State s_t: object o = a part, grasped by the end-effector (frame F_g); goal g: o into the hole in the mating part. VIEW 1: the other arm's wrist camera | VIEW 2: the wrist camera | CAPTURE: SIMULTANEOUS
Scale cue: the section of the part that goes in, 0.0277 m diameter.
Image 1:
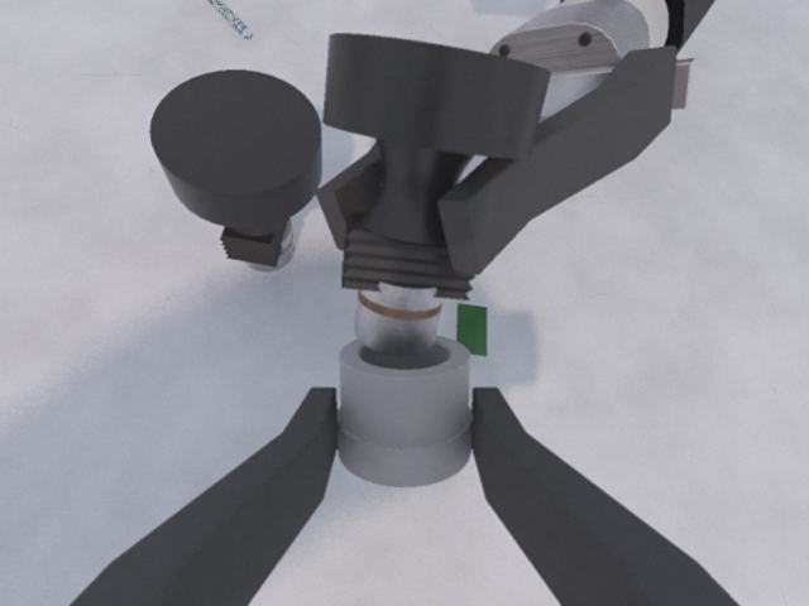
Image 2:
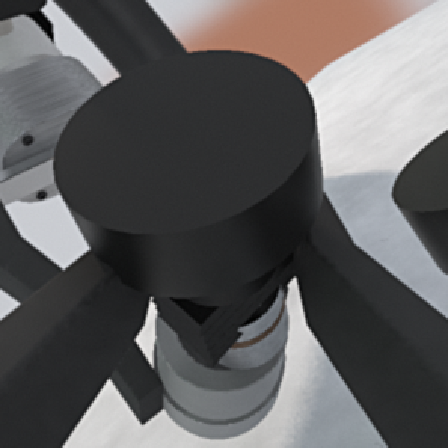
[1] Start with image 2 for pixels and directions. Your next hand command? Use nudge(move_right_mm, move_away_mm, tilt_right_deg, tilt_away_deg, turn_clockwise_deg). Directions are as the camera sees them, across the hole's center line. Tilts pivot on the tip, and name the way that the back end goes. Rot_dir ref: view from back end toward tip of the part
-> nudge(-7.4, 2.3, 13, -1, 0)
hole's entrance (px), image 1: (404, 351)
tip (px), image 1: (394, 335)
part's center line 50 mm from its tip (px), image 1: (418, 188)
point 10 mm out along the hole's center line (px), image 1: (404, 322)
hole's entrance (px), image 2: (222, 320)
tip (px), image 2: (245, 326)
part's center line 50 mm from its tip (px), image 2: (214, 224)
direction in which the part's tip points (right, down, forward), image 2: [0.17, 0.78, 0.60]
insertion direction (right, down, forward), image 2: [-0.06, 0.77, 0.64]
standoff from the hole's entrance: 3.1 mm
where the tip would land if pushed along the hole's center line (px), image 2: (244, 330)
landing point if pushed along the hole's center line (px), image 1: (394, 344)
